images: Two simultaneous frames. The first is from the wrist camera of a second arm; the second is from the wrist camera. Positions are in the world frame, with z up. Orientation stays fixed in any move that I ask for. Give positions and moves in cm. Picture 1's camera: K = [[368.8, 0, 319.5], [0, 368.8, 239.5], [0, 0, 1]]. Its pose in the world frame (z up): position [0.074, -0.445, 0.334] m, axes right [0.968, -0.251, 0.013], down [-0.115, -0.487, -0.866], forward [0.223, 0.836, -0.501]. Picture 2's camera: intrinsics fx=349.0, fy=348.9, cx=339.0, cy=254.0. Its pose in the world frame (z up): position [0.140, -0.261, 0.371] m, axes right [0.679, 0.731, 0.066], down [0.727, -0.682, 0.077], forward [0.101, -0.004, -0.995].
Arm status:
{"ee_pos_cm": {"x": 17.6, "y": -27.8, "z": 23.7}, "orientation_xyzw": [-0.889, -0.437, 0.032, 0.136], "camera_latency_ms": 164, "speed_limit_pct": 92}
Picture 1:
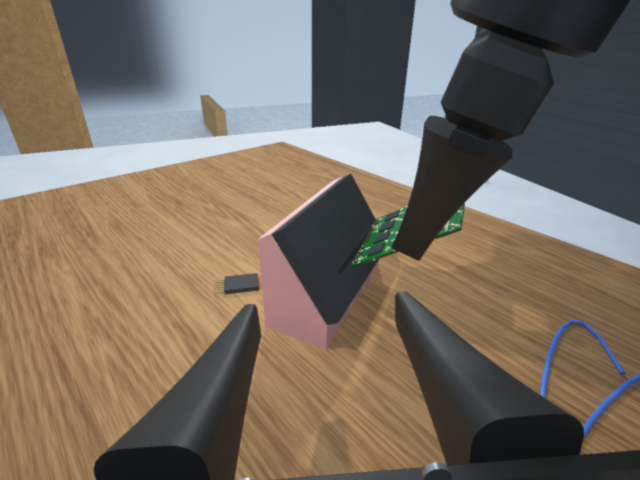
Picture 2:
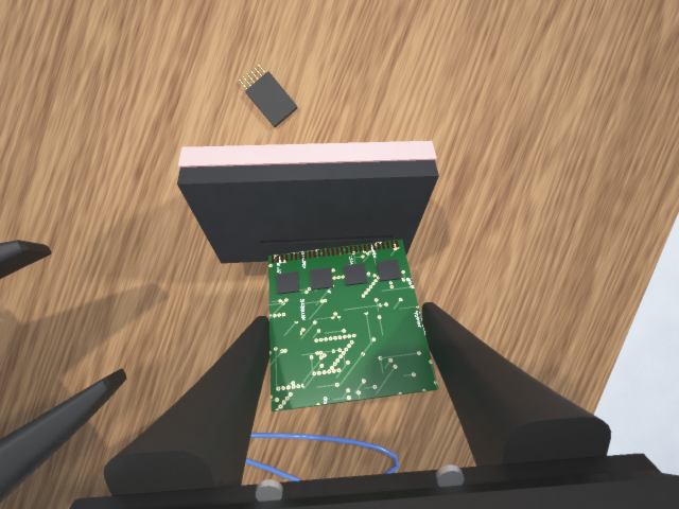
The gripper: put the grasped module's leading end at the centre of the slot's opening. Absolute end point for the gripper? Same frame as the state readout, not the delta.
{"x": 17.2, "y": -27.8, "z": 23.2}
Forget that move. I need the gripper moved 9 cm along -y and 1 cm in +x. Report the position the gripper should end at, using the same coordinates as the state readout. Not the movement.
{"x": 18.6, "y": -36.8, "z": 23.7}
